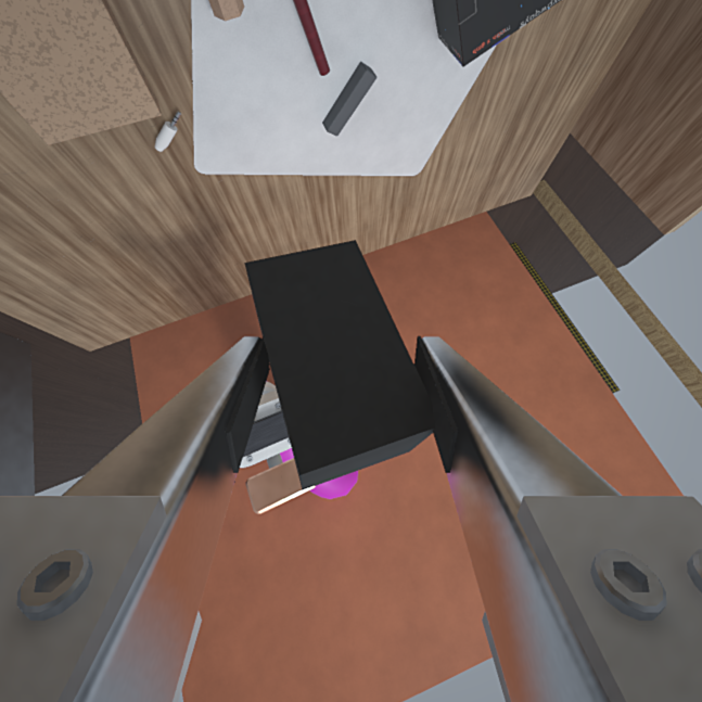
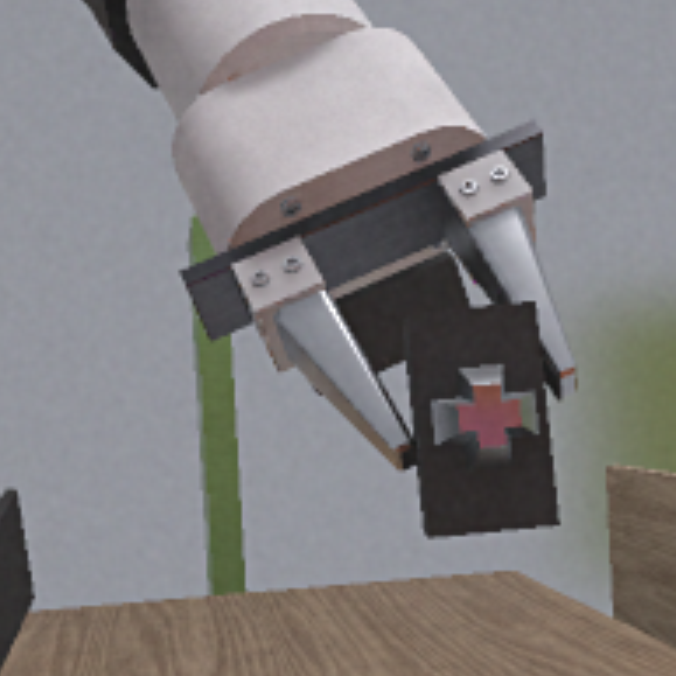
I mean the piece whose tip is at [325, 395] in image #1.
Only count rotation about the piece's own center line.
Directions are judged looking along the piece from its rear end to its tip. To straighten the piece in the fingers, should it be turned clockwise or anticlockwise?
clockwise

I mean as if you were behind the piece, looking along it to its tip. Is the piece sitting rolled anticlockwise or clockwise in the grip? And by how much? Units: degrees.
anticlockwise, 19°

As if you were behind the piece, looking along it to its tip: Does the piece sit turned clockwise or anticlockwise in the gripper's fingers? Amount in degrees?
anticlockwise, 19°

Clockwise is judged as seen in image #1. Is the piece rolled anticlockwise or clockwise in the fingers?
anticlockwise
